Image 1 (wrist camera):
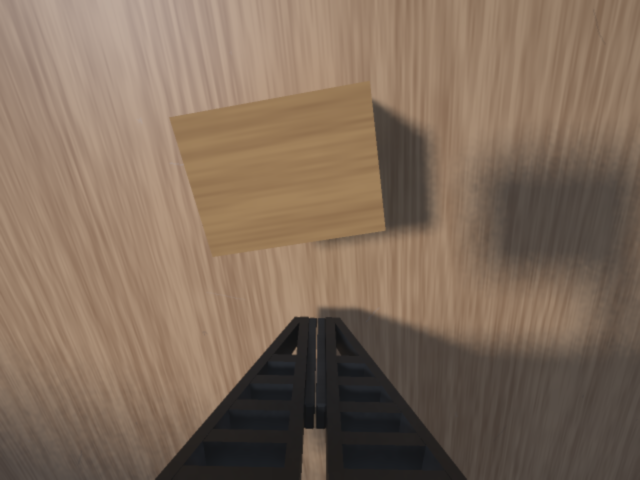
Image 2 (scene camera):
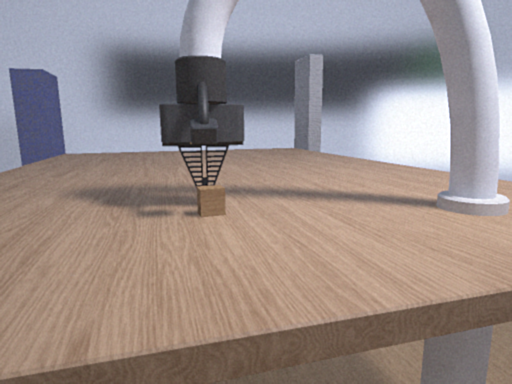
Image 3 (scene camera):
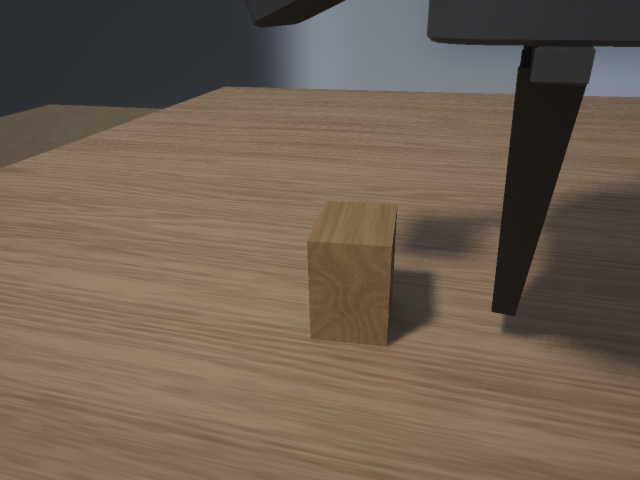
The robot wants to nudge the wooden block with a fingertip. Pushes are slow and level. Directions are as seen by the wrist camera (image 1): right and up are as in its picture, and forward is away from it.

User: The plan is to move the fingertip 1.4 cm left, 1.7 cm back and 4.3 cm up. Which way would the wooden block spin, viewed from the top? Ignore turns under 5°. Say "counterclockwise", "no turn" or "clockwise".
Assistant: clockwise
